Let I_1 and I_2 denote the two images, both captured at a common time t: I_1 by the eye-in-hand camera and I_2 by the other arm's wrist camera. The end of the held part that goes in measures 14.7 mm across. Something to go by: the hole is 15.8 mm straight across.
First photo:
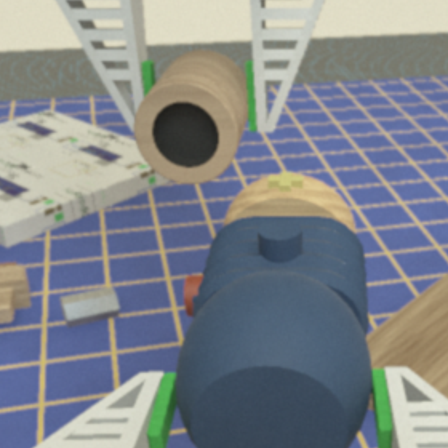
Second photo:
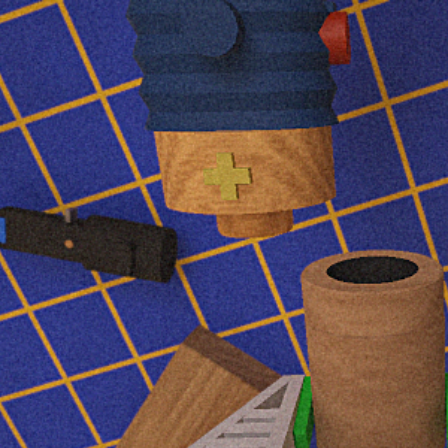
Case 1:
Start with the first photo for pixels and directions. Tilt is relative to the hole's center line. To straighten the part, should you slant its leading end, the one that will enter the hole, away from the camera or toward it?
away
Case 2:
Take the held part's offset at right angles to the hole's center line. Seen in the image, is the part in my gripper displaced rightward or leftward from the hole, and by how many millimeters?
Rightward, 30.3 mm
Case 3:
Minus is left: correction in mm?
-30.3 mm
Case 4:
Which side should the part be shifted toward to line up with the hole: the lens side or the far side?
the lens side
